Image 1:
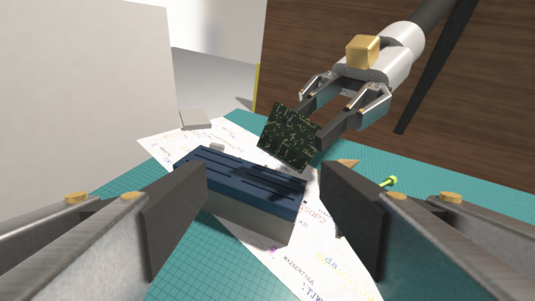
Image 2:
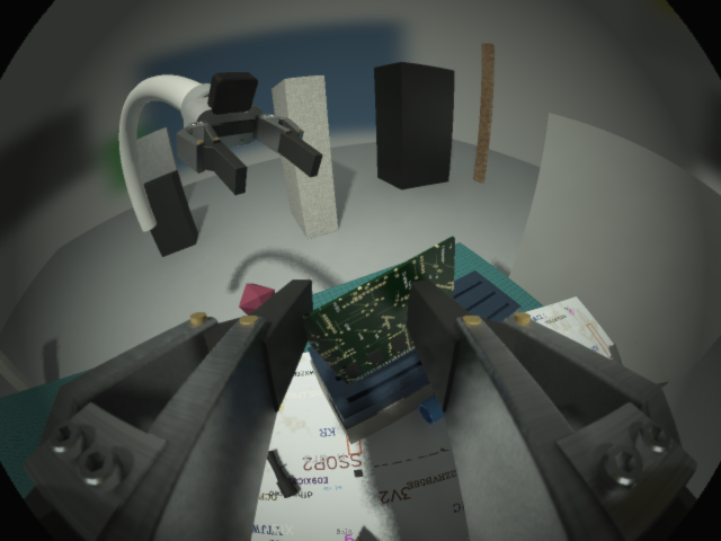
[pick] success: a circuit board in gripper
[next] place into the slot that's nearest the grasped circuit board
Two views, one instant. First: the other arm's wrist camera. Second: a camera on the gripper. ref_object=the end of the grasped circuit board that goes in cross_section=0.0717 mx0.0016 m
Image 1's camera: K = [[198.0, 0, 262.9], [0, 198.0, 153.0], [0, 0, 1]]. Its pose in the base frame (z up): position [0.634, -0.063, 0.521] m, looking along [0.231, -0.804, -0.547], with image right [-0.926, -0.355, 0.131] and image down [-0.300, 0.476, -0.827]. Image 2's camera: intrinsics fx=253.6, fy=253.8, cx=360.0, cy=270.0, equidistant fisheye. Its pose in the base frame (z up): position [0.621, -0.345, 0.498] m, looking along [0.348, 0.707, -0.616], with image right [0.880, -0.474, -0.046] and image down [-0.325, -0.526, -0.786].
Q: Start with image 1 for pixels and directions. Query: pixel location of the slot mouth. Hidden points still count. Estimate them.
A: (275, 174)
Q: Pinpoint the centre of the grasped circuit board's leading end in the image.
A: (278, 159)
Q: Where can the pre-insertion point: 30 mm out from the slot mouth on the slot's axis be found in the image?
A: (279, 156)
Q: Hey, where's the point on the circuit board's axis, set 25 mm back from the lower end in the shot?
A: (285, 145)
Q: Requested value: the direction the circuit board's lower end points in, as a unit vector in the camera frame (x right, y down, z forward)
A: [-0.35, 0.74, 0.57]
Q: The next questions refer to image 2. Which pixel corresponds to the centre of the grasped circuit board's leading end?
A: (401, 355)
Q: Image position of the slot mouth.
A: (397, 375)
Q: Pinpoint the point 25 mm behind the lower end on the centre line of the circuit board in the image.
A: (395, 335)
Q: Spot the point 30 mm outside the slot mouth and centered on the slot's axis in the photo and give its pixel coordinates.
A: (401, 350)
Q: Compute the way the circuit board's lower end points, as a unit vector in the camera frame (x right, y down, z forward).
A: [0.25, 0.68, 0.69]
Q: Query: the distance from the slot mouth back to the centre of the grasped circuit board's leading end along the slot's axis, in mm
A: 25
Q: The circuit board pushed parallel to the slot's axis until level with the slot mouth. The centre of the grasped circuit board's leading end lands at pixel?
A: (398, 375)
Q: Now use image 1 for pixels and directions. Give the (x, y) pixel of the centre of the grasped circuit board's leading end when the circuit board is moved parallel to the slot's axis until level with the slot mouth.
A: (275, 174)
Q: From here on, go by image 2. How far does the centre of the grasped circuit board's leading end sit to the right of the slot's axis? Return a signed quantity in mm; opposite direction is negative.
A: 0
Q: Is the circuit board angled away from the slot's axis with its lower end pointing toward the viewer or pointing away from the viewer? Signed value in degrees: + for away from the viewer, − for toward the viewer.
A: 9.9
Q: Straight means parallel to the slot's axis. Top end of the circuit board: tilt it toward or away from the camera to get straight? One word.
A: away
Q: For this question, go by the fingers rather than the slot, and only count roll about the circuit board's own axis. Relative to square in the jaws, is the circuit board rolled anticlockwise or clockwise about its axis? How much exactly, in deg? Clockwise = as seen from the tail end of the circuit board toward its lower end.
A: 25.0° anticlockwise
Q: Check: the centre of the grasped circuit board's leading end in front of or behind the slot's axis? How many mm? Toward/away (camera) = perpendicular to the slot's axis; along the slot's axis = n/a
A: 0 mm
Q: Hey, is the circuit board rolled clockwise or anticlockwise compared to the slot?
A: Clockwise
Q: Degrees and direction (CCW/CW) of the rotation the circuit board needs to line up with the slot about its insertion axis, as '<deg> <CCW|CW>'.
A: 4.4 CCW
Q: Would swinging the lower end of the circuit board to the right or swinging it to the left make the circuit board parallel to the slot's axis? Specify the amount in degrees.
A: 9.7° left
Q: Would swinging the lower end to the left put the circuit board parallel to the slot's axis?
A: Yes
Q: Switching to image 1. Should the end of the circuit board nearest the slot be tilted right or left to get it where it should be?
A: right
